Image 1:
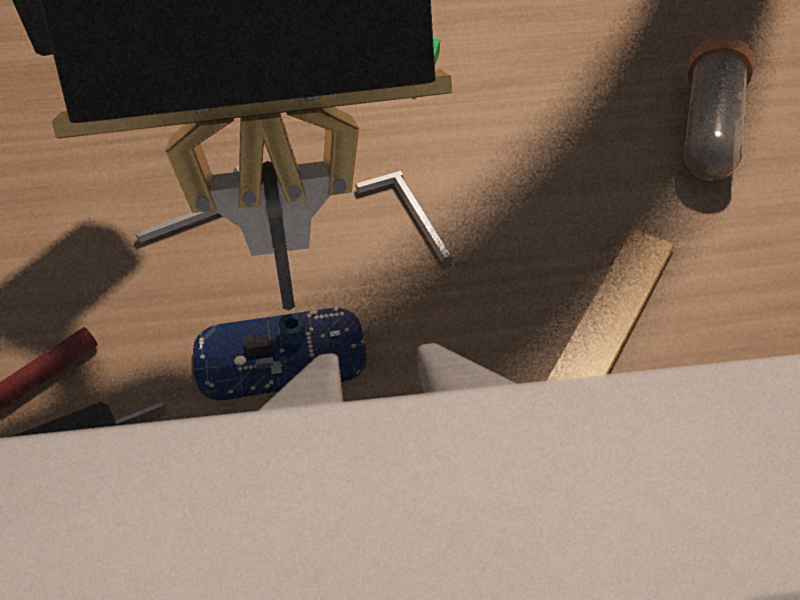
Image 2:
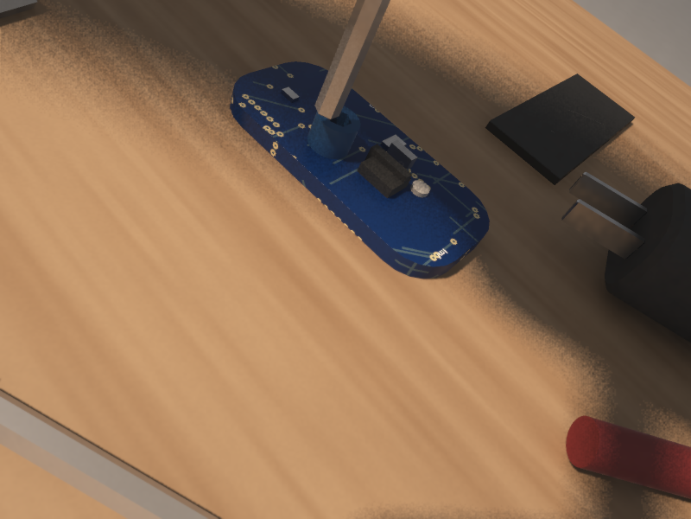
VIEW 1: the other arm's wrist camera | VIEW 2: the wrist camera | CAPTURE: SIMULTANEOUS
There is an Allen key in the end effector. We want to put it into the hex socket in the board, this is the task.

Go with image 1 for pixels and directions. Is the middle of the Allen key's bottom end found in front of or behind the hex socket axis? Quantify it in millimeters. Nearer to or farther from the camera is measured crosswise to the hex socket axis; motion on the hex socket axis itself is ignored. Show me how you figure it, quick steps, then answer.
Image 1: tip at [288, 305], hex socket at [291, 323]
Image 2: tip at [326, 112], hex socket at [339, 117]
Let g be the gap along the axis, d the offset away from image 1's camera, and s the offset to the right in image 1
s ≈ 0.0 mm
In image 1 it looks 7.0 mm out along the axis: 0.61 g + 0.79 d = 7.0
In image 2 it looks 0.0 mm out along the axis: 0.83 g - 0.49 d + 0.26 s = 0.0
Solving: g = 3.6 mm, d = 6.1 mm
So: behind, 6.1 mm

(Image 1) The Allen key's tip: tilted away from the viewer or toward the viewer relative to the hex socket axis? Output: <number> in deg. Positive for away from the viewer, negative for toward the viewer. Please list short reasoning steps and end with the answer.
Tip at [288, 305]
50 mm back along its center line: [275, 218]
If it were straight, that would be at [274, 214]
The difference has a component of 4.5 px toward the viewer
At about 2.09 px/mm, that's 4.5 / 2.09 = 2.2 mm
Its back end leans asin(2.2 / 50) = 3° that way, so its tip points away from the viewer
So: 3
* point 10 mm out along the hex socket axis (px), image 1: [289, 307]
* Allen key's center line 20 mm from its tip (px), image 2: [364, 22]
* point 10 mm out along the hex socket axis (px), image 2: [355, 79]
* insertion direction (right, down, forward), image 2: [-0.34, 0.61, 0.72]
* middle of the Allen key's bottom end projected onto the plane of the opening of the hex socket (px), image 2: [321, 125]
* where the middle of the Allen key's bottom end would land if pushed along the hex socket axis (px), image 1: [289, 311]
